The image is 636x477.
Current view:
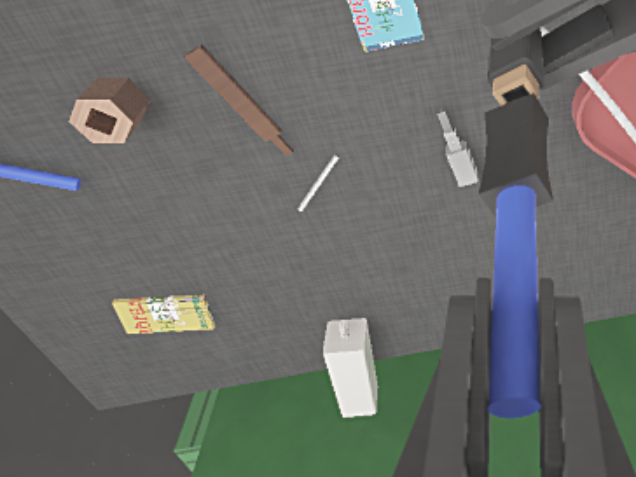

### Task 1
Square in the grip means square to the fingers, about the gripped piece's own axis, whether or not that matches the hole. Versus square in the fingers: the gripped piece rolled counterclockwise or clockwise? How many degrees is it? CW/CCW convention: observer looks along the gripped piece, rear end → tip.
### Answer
counterclockwise, 26 deg

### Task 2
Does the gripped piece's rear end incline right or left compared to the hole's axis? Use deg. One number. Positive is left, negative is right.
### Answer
0

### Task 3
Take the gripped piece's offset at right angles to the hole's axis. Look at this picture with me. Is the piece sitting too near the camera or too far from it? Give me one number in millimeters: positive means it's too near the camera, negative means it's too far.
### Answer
-1.2 mm

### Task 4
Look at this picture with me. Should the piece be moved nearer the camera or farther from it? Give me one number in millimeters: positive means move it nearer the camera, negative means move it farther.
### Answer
+1.2 mm

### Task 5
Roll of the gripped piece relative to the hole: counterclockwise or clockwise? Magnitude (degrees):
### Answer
clockwise, 4 deg

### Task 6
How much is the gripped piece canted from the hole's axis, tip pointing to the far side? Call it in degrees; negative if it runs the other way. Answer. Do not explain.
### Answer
0

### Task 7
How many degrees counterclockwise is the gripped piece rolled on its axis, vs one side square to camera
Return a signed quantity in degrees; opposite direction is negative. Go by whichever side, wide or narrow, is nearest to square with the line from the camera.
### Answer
27
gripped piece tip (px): (516, 104)
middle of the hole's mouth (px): (516, 95)
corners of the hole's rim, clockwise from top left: (502, 95), (522, 85), (530, 95), (509, 105)
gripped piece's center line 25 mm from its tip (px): (516, 173)
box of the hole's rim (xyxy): [502, 85, 530, 105]
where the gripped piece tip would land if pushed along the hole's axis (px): (516, 99)
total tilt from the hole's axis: 1 deg
